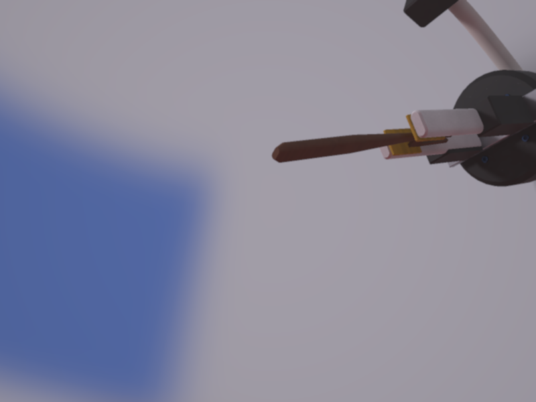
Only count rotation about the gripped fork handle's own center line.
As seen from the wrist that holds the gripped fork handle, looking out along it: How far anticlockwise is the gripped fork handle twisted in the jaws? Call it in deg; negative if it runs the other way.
-18
